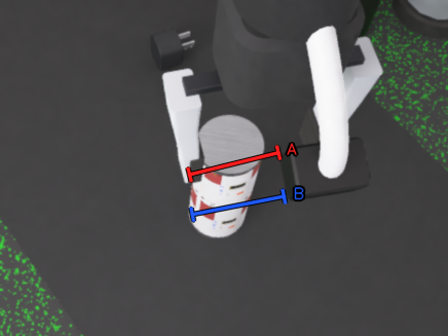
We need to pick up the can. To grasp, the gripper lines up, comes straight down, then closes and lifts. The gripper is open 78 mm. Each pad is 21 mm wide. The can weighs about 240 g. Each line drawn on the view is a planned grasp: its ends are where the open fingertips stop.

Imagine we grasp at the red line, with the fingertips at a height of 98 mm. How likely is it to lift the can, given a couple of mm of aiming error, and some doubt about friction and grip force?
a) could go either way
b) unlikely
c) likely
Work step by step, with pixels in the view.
Open fingertips: (189, 174) and (278, 152)
Way in: clear.
The fingers overlap it by 36 mm from their tips.
Width at the pads: 54 mm
Once gripped, the pads press on it head-on.
Weight: about 240 g
Center of mass: (222, 182), 0 mm horizontally from the middle of where it's gripped
The pads can hold that.
Answer: c
